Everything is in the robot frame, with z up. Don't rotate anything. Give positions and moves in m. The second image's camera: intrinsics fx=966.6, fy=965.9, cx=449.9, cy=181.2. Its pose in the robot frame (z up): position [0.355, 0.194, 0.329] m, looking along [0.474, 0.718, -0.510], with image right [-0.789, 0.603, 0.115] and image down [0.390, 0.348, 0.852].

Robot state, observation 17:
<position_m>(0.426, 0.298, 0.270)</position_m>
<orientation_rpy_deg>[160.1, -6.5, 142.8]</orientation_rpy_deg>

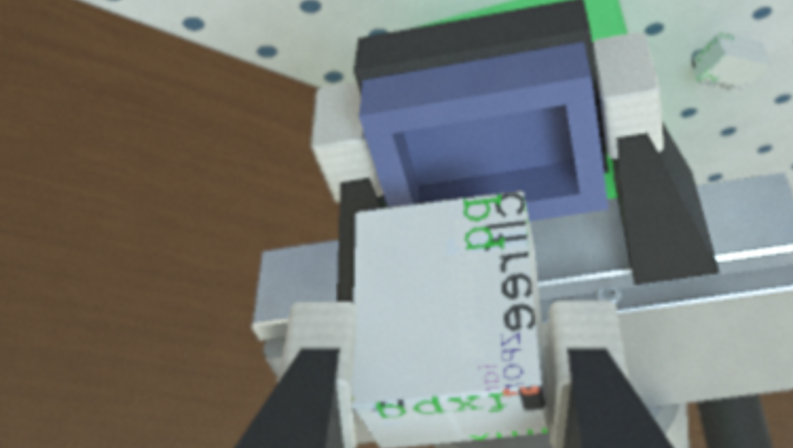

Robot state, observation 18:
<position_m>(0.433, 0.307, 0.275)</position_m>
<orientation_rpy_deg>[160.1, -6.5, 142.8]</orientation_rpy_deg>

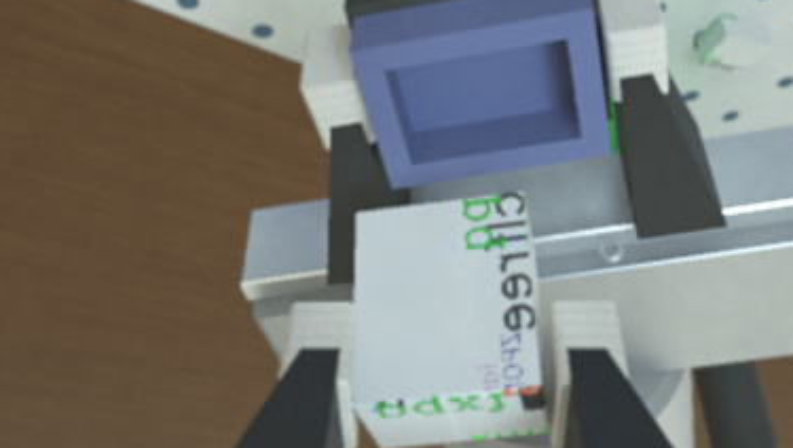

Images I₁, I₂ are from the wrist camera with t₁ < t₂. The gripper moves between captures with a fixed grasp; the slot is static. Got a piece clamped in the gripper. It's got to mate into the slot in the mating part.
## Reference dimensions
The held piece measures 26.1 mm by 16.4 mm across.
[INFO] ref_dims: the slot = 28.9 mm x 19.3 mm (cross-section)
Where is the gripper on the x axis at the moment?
0.433 m
